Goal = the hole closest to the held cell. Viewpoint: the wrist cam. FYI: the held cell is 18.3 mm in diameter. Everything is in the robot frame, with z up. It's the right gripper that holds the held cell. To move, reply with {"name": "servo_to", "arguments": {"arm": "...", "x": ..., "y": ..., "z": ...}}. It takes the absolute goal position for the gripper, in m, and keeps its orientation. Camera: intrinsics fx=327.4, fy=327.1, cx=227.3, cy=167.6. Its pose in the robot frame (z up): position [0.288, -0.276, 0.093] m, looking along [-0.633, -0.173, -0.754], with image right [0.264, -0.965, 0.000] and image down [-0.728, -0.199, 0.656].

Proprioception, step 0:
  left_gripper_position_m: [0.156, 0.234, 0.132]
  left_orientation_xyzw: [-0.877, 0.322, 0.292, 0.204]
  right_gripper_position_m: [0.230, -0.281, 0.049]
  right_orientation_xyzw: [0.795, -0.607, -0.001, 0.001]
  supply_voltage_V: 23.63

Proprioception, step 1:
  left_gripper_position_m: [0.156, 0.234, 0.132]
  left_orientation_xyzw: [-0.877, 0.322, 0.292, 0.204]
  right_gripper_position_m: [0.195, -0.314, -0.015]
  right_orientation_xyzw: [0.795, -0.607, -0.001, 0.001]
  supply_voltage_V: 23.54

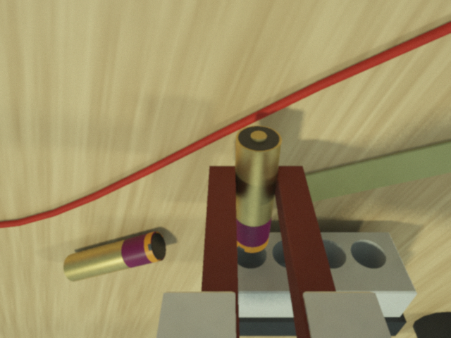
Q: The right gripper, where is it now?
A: [0.195, -0.314, -0.015]
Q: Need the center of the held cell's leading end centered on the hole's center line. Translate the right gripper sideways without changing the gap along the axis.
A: {"name": "servo_to", "arguments": {"arm": "right", "x": 0.195, "y": -0.314, "z": -0.015}}
